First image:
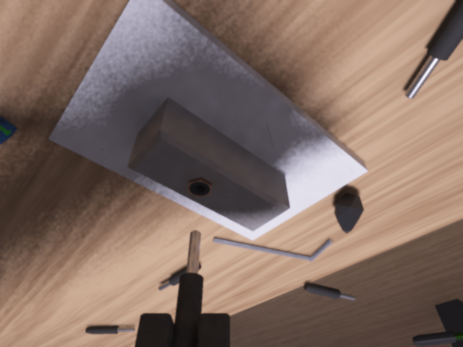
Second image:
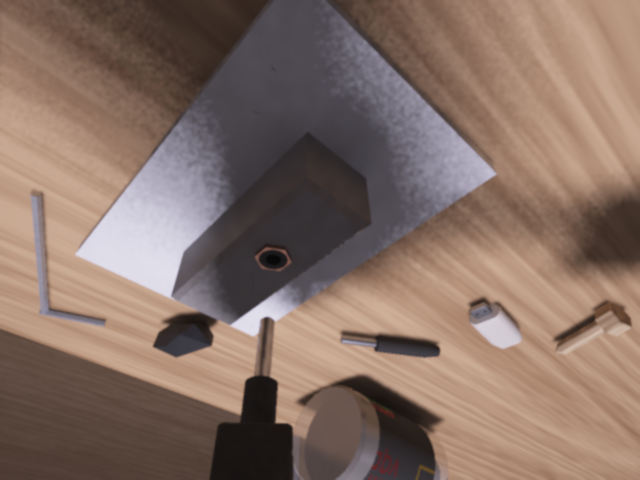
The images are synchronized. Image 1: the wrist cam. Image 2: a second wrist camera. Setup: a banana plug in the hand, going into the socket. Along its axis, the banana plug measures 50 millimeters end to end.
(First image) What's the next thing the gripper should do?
It's lined up and straight, so push it straight in.
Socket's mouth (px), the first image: [199, 188]
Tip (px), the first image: [195, 232]
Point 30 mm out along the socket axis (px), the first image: [193, 253]
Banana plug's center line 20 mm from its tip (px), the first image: [191, 284]
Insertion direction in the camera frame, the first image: [0.00, -0.72, 0.69]
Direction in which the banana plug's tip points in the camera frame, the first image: [0.00, -0.72, 0.69]
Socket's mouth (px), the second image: [273, 259]
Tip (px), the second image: [267, 319]
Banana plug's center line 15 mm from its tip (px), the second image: [262, 371]
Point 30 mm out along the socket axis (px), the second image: [264, 348]
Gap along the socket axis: 0.0213 m
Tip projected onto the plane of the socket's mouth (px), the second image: [273, 259]
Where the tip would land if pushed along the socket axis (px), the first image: [199, 188]
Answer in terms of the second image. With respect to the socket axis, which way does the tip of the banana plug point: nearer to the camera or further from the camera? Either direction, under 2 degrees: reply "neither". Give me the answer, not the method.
neither
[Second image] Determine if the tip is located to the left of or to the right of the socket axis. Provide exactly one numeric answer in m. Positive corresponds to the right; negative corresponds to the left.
0.0000
